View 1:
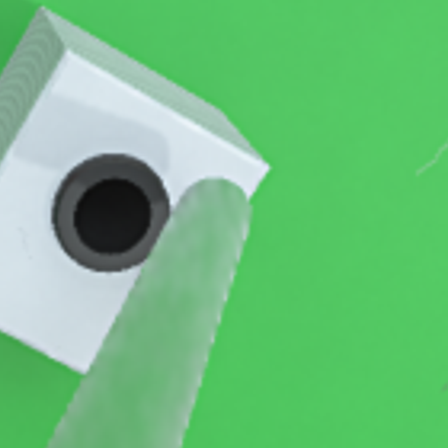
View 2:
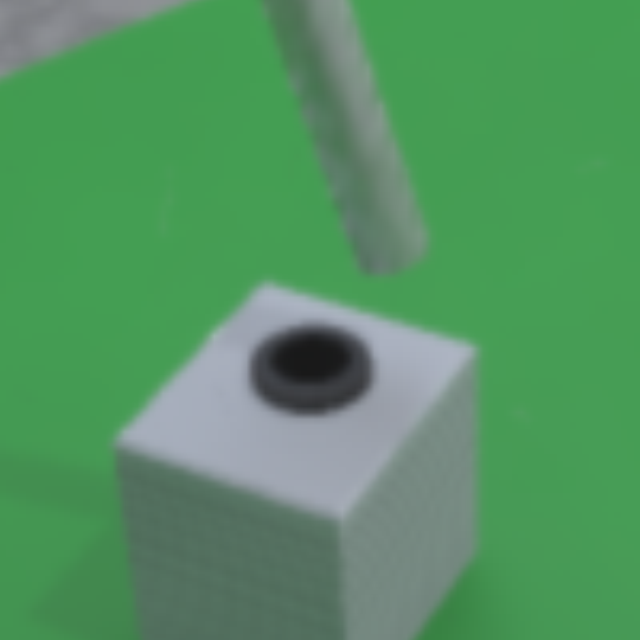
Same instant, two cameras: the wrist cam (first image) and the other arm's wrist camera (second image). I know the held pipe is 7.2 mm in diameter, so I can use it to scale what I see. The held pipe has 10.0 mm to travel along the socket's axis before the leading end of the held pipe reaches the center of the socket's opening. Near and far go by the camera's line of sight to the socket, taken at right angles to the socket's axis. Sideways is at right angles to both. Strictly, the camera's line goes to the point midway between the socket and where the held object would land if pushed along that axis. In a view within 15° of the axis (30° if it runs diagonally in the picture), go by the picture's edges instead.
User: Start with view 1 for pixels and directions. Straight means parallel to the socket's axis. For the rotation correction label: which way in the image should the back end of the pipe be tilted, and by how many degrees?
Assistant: Right, 10°
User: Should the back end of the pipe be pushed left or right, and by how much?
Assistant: Right, 10°
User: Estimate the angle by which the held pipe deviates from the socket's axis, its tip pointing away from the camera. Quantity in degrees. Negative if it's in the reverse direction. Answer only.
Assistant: 12
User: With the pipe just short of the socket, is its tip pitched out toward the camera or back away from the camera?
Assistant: Back away from the camera
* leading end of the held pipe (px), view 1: [213, 215]
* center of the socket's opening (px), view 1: [112, 217]
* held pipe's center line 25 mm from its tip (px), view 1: [189, 271]
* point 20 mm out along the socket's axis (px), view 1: [141, 275]
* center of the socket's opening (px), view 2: [310, 359]
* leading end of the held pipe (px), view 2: [393, 253]
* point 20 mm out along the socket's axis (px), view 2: [300, 184]
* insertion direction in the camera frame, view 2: [0.04, 0.78, 0.63]
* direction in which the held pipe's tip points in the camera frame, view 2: [0.30, 0.78, 0.54]
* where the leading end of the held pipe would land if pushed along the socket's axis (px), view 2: [395, 338]
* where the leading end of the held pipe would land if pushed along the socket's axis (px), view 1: [195, 188]
